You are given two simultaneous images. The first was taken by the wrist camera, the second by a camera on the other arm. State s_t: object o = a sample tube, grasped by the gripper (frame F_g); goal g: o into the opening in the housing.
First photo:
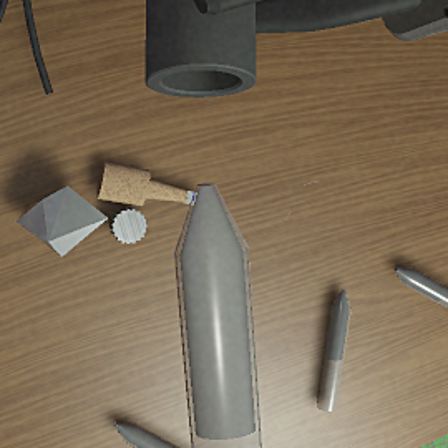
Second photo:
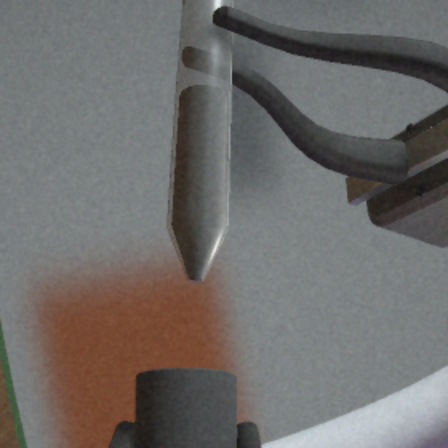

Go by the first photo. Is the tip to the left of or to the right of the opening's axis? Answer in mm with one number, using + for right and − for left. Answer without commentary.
1.0

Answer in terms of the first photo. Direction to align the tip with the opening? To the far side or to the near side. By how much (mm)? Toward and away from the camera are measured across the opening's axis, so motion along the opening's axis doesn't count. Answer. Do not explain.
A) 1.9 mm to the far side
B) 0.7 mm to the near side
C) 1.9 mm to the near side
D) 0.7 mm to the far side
A

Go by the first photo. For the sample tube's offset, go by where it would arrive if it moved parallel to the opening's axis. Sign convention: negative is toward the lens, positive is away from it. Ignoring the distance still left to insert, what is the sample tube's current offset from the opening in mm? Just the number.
-1.9

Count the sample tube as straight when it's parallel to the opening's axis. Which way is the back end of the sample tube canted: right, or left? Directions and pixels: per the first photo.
It's canted right.

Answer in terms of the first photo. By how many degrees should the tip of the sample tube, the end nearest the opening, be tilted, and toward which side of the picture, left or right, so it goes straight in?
4° to the right
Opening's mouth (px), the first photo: (200, 83)
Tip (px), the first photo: (206, 184)
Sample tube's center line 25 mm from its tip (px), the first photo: (214, 294)
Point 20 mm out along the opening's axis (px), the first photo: (201, 165)
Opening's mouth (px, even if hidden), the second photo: (186, 375)
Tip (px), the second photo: (195, 281)
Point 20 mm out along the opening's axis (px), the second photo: (186, 299)
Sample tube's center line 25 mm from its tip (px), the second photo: (198, 194)
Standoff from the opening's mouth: 24.8 mm
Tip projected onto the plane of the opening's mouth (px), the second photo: (194, 375)
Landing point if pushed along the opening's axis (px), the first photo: (205, 80)

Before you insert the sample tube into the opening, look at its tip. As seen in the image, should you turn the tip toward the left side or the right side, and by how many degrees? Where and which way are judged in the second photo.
The right side, 2 degrees

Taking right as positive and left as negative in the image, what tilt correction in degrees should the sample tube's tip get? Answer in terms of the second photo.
2°
